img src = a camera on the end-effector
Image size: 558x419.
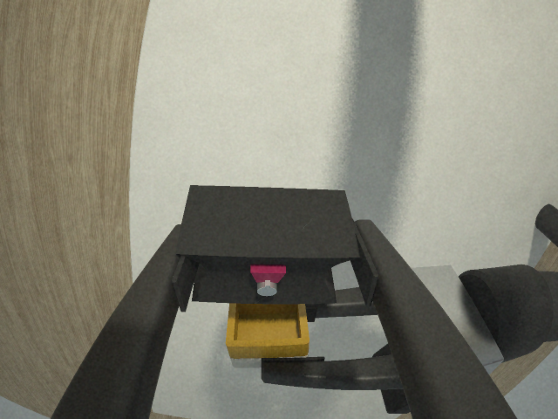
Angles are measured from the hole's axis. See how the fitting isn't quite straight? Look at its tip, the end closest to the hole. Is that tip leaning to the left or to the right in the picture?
Left
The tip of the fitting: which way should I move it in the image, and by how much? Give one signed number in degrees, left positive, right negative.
-5°
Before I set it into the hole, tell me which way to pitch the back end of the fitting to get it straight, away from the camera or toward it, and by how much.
Away from the camera by 16°
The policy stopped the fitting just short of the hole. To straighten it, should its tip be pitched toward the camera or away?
Its tip should be pitched toward the camera.
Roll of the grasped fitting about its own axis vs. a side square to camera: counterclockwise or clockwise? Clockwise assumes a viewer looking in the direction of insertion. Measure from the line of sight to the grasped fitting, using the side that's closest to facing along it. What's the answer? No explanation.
counterclockwise
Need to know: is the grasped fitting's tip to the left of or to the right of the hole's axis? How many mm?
0.0 mm
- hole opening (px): (267, 319)
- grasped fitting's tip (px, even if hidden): (263, 283)
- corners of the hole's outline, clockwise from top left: (236, 302), (297, 300), (301, 337), (233, 340)
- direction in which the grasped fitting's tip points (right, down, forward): [-0.09, 0.68, 0.73]
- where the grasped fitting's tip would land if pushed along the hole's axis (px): (267, 319)
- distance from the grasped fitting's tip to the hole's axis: 0.0 mm
